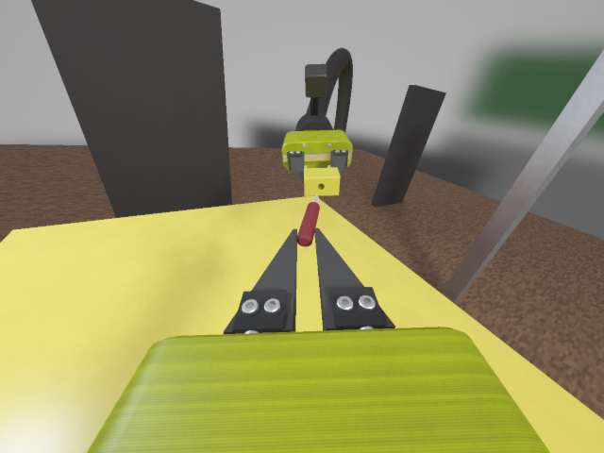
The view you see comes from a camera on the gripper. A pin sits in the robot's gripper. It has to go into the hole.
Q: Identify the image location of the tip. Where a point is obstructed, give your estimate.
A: x=317, y=194
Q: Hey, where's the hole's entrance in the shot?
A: x=321, y=186
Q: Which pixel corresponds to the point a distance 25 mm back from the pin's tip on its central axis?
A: x=313, y=207
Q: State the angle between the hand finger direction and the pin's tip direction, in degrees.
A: 10.1°
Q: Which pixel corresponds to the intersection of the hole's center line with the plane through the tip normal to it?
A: x=322, y=199
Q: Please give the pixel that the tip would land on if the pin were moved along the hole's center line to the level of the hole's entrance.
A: x=315, y=182
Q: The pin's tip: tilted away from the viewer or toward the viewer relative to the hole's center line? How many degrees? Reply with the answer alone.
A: Away, 6.0°
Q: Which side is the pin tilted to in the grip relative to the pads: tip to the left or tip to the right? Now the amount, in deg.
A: Right, 10.1°
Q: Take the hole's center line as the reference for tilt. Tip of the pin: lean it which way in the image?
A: Left
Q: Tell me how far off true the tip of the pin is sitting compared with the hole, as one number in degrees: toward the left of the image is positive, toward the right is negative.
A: -8.6°
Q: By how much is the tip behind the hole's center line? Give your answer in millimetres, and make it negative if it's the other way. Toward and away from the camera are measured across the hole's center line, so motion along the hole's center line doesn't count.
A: -6
